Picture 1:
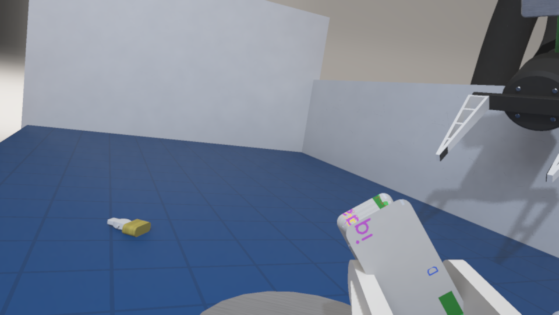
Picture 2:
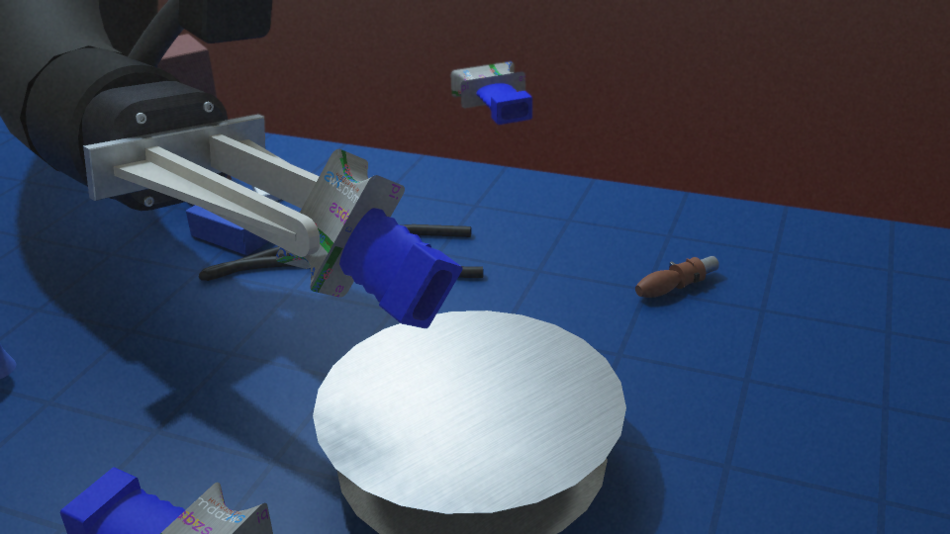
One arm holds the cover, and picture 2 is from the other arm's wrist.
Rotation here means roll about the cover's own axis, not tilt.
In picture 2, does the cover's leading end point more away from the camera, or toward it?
Toward

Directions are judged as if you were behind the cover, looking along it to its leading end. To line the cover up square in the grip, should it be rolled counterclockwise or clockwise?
Clockwise

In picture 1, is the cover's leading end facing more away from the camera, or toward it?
Away
